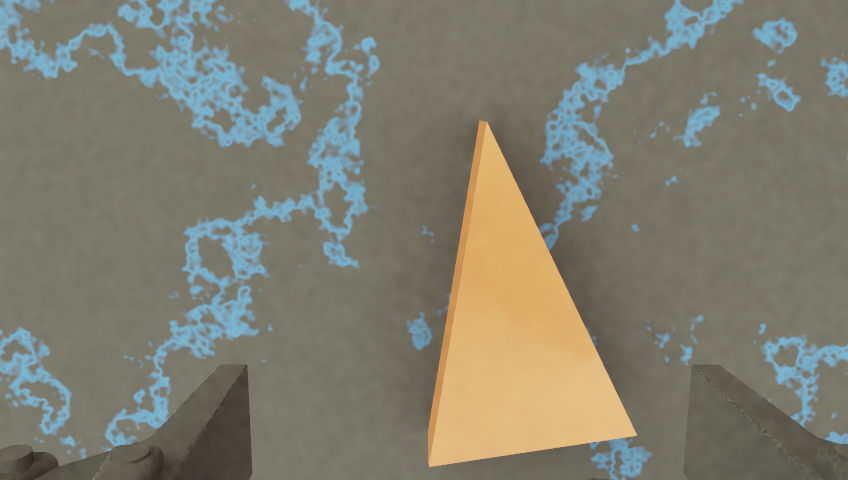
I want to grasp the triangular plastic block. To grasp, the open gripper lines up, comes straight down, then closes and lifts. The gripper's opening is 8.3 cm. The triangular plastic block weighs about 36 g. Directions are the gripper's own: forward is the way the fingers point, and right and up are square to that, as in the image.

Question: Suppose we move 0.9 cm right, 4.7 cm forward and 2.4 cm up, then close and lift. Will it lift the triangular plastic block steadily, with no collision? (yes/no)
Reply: yes
